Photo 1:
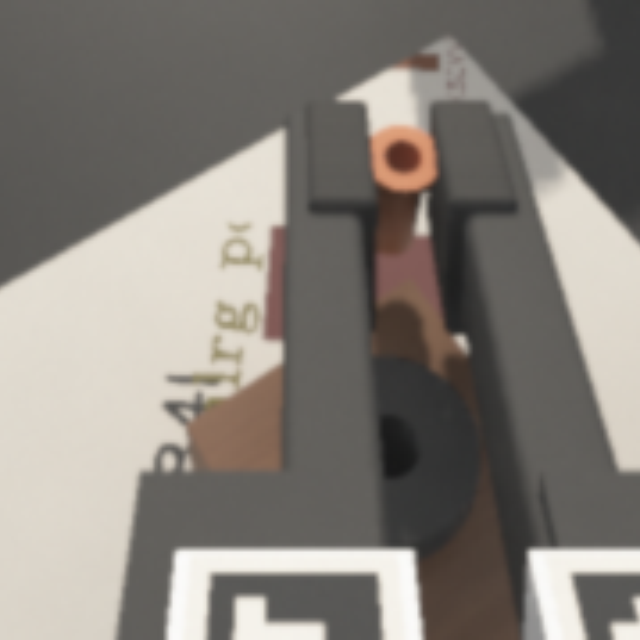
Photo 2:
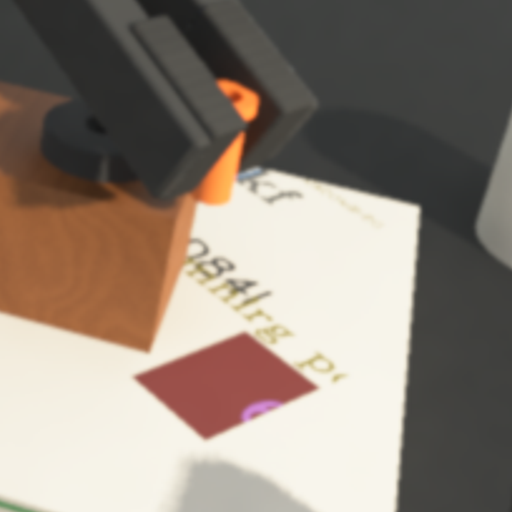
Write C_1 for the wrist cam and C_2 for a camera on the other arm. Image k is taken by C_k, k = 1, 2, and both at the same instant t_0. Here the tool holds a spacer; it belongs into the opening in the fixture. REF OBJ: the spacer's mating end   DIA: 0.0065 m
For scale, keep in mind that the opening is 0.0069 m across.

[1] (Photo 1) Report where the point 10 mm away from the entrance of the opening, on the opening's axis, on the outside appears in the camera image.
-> (394, 409)
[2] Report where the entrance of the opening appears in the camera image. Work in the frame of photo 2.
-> (104, 125)
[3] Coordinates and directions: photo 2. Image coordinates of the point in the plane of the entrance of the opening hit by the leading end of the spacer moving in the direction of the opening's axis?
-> (209, 196)
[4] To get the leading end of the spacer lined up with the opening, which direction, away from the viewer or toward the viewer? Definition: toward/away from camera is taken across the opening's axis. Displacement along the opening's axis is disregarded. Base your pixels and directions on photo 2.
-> Away
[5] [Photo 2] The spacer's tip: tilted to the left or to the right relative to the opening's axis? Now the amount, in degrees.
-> Right, 1°
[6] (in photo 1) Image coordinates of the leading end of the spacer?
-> (389, 232)
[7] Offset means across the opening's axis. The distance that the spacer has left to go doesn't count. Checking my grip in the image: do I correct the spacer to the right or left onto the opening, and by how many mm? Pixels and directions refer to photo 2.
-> Left, 18.7 mm
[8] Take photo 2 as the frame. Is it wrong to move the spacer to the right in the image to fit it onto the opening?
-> Yes
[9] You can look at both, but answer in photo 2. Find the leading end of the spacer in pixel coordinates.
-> (210, 194)
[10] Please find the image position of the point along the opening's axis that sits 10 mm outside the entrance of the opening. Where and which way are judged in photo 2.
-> (112, 71)
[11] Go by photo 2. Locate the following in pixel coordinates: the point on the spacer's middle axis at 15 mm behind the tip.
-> (225, 109)
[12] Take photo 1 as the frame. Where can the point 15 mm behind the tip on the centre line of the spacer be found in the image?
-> (400, 168)
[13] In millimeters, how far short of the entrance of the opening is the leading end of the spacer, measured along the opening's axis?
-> 0.3 mm
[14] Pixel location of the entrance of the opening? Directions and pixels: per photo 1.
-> (389, 446)
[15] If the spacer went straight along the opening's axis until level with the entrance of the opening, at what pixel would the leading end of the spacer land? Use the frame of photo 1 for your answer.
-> (389, 233)
